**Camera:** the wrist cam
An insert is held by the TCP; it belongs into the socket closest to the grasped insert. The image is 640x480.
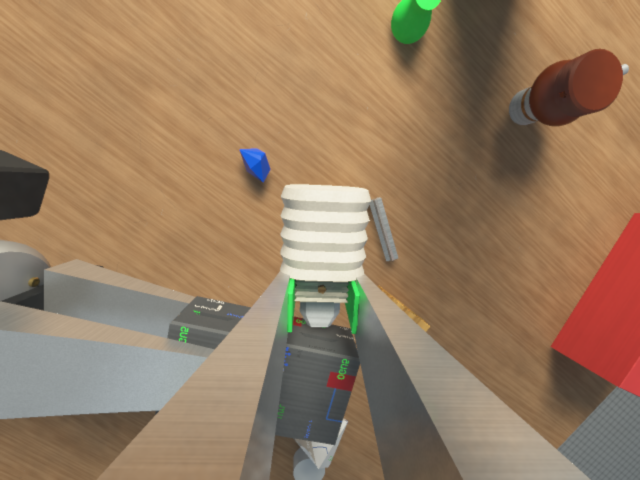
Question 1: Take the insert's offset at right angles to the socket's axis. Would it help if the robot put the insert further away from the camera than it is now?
No
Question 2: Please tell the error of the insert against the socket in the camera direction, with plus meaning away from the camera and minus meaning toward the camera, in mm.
+4.6 mm
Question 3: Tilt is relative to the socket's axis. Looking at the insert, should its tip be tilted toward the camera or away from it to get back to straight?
toward
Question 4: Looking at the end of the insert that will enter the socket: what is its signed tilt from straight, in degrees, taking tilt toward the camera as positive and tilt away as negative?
-6°
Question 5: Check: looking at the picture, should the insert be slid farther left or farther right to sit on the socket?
Farther right
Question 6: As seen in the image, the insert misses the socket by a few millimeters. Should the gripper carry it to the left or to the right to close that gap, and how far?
To the right, 1.4 mm
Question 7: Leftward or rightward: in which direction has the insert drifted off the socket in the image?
Leftward
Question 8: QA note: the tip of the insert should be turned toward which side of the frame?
Left
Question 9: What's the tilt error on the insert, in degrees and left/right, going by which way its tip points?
11° right
